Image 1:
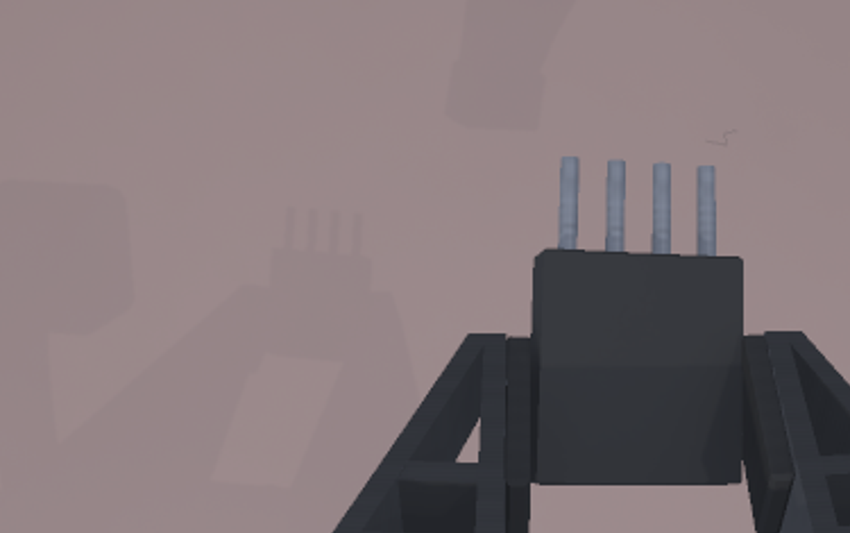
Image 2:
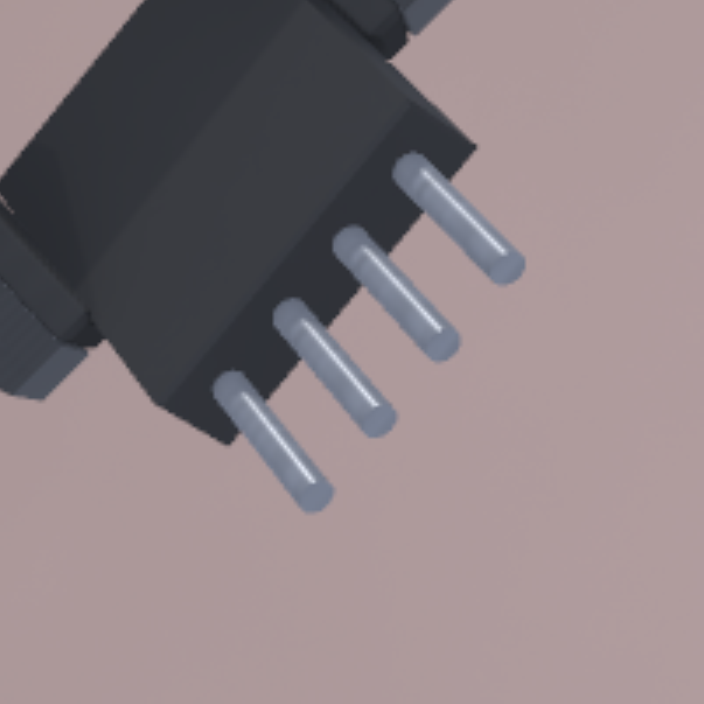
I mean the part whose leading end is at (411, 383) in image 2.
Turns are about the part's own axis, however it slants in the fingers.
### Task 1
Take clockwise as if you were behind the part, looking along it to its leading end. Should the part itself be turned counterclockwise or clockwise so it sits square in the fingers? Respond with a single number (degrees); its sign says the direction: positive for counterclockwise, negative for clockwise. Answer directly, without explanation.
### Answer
+9
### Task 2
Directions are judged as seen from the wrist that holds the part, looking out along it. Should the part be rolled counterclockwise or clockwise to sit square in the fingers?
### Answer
Counterclockwise
